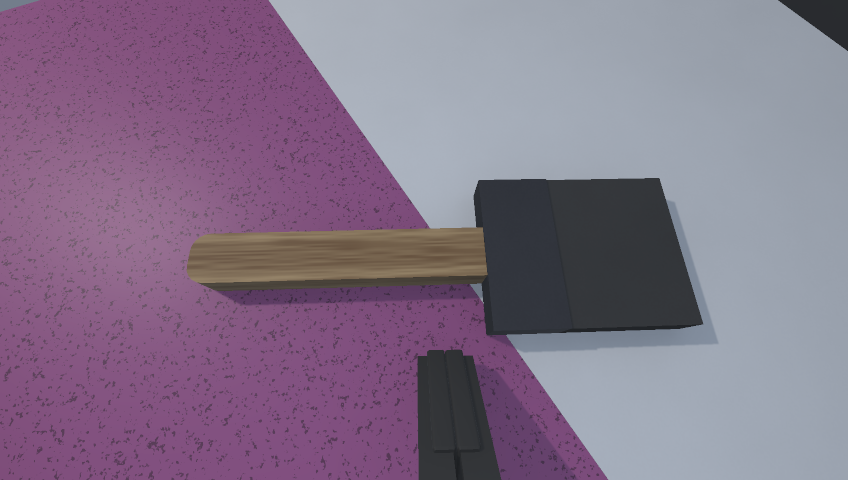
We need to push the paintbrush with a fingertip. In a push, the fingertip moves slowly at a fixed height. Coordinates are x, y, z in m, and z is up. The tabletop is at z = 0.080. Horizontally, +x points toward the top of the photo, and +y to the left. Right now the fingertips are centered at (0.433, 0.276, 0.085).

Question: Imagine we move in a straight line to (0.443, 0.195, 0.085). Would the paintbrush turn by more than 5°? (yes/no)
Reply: no

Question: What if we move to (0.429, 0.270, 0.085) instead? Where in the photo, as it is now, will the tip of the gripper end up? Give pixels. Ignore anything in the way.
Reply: (460, 376)

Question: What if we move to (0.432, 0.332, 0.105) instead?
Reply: (247, 362)

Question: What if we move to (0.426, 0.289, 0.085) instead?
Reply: (404, 385)
